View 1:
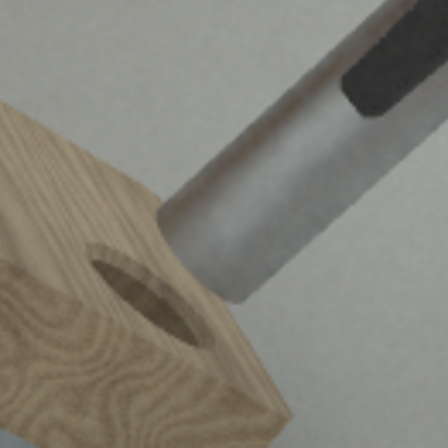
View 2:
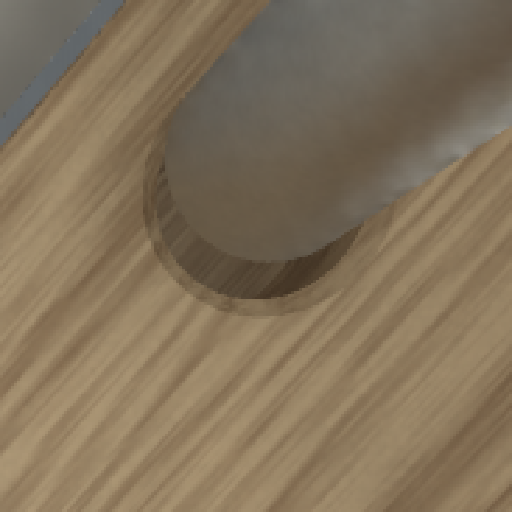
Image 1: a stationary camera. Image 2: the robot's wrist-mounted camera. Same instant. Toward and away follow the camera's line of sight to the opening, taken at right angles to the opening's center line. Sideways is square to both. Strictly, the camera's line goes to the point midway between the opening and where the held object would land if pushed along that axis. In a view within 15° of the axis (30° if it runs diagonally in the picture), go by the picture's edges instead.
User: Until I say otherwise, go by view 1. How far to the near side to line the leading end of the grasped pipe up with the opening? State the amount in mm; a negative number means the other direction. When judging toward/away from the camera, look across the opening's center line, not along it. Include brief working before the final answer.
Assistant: View 1: leading end at (200, 255), opening at (150, 295)
View 2: leading end at (269, 157), opening at (270, 187)
Let g be the gap along the axis, d the offset away from view 1's camera, and s the offset to the right in view 1
s ≈ 2.0 mm
In view 1 it looks 9.3 mm out along the axis: 0.97 g + 0.25 d = 9.3
In view 2 it looks 0.8 mm out along the axis: 0.39 g - 0.91 d + 0.13 s = 0.8
Solving: g = 8.8 mm, d = 3.2 mm
So: 3.2

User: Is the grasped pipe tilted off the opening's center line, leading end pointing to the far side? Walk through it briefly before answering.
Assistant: If it were straight, the grasped pipe would be seen about 77° from end-on
It's seen about 72° from end-on
Its rear end leans 77 - 72 = 5° to the near side, so its leading end points to the far side
So: Yes

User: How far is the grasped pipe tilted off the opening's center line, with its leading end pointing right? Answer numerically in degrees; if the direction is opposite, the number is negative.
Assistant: -8
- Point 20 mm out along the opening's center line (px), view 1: (234, 192)
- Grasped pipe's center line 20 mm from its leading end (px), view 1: (297, 167)
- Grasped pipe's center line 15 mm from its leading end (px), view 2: (355, 84)
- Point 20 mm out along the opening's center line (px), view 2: (368, 140)
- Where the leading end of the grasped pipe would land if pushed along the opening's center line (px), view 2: (232, 176)
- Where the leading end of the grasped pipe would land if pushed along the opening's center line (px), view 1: (164, 300)
